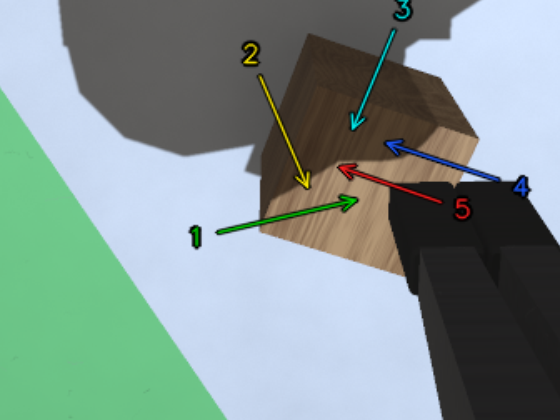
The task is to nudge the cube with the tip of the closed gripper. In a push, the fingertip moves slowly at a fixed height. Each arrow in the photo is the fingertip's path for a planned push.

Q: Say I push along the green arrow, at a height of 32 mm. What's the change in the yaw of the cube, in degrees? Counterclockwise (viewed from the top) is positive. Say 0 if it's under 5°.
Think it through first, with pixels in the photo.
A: The push goes from (218, 232) to (355, 200).
In the photo, it goes mostly right.
The center of mass is at (357, 148).
The push's line passes below the center of mass.
Pushing right, below the center of mass, turns it counterclockwise.
Answer: 20
